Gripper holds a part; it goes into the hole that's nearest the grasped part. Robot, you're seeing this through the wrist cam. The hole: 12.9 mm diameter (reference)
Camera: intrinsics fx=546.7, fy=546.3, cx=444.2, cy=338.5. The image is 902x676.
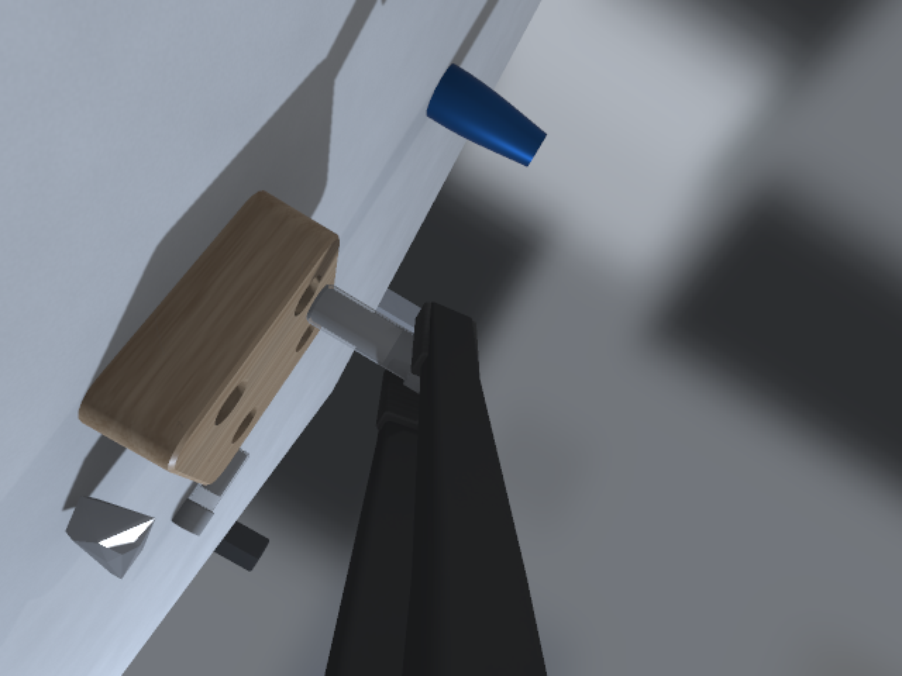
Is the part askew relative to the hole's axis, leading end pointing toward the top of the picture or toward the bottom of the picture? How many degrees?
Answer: 0 deg

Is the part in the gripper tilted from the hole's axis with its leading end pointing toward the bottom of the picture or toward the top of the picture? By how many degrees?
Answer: 0 deg
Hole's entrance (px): (307, 295)
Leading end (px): (317, 301)
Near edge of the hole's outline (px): (303, 293)
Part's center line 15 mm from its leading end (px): (365, 330)
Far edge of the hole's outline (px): (311, 298)
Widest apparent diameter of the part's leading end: 41 px
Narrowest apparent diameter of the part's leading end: 7 px
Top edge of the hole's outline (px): (320, 275)
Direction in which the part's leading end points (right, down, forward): [-0.85, -0.52, -0.06]
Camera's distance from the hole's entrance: 15.1 cm
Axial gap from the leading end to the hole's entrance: 0.0030 m
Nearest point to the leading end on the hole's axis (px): (317, 301)
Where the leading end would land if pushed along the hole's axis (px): (307, 295)
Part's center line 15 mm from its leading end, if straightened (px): (366, 330)
